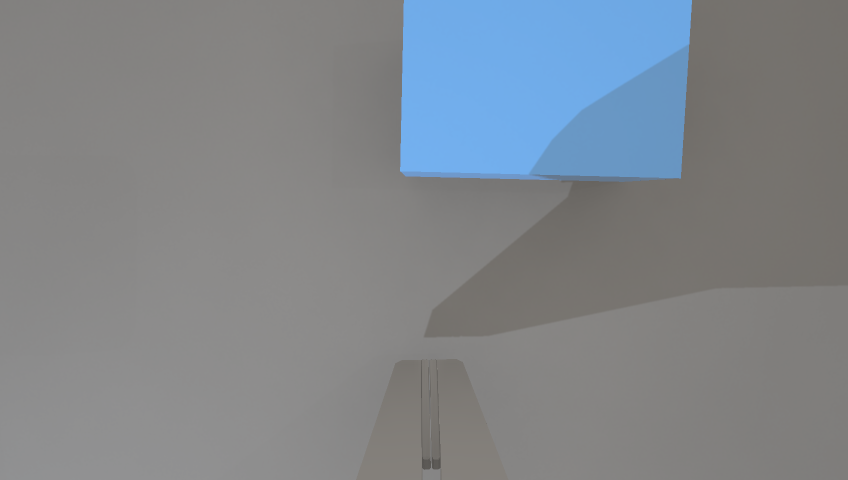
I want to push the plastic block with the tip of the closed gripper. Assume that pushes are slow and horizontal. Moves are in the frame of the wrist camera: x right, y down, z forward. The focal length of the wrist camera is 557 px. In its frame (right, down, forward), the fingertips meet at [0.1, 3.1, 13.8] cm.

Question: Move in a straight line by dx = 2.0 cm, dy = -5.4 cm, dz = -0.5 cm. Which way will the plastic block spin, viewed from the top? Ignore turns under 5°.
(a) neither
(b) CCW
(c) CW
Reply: a

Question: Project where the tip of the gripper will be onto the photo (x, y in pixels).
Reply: [511, 143]

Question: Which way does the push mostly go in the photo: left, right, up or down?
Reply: up

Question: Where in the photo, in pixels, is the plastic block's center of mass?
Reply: [528, 100]

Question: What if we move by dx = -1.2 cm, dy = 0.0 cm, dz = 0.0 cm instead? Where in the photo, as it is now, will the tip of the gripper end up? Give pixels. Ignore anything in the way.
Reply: [379, 364]

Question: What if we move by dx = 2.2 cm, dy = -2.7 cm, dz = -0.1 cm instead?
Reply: [517, 257]
